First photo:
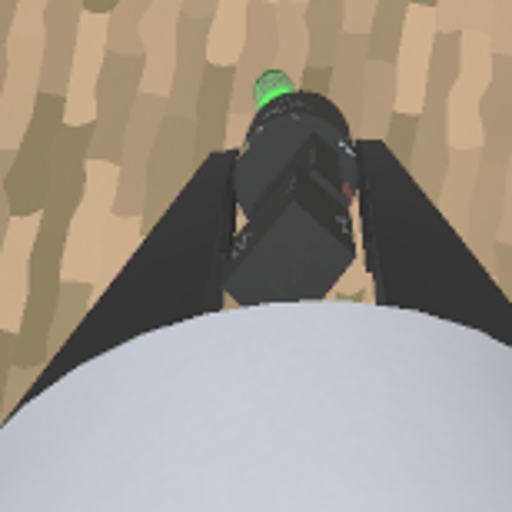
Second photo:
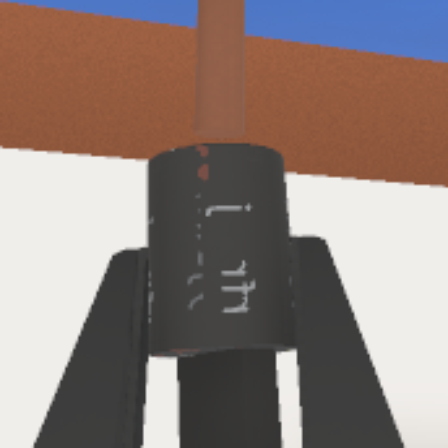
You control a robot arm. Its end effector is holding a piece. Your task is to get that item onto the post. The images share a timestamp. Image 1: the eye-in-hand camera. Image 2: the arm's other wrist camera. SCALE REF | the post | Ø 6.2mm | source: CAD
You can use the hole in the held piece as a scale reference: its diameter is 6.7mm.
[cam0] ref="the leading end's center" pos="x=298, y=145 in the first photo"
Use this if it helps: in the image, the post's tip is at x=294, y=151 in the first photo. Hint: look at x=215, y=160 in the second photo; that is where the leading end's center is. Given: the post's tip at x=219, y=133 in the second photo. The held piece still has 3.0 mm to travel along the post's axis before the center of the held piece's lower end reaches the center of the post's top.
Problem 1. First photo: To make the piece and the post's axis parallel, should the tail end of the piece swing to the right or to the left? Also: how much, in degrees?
Right, 4°
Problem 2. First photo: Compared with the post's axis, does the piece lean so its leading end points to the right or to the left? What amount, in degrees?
Right, 4°
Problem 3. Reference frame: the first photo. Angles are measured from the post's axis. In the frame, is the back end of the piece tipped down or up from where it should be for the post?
down
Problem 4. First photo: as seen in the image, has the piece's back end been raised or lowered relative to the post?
it's been lowered.
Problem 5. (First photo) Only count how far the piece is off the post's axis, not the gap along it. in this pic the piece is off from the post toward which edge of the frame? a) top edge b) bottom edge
a
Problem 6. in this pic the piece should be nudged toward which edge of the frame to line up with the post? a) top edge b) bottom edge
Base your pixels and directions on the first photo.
b
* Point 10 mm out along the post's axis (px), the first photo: x=297, y=161
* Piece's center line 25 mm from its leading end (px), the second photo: x=226, y=392
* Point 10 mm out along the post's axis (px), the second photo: x=218, y=219
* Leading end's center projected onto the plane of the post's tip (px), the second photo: x=215, y=135
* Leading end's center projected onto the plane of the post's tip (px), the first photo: x=297, y=142
